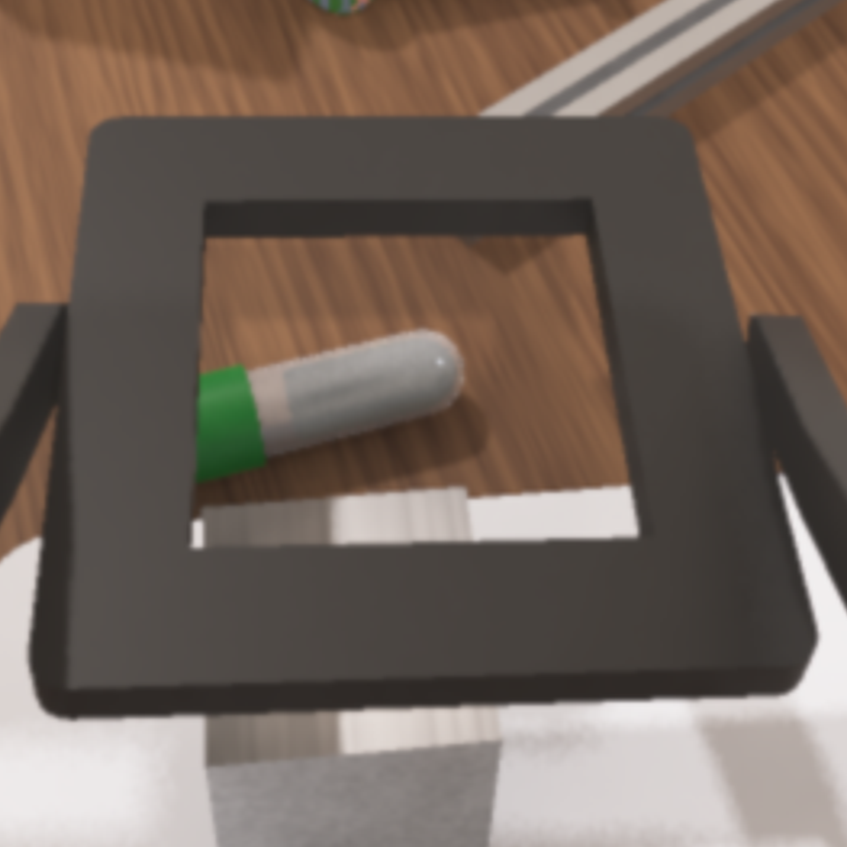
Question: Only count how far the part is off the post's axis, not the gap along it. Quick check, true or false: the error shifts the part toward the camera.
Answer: False

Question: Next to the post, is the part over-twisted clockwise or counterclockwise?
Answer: clockwise

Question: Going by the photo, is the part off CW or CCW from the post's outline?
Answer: It's off 3° CW.

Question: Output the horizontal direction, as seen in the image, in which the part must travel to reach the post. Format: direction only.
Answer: left

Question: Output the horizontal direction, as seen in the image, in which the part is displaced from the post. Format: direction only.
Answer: right

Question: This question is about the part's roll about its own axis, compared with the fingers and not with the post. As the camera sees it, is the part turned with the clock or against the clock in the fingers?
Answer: against

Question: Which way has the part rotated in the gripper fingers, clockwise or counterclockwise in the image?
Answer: Counterclockwise

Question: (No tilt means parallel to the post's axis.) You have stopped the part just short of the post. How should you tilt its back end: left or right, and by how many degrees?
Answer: Left, 2°

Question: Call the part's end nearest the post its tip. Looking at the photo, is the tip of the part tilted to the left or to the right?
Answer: To the left.
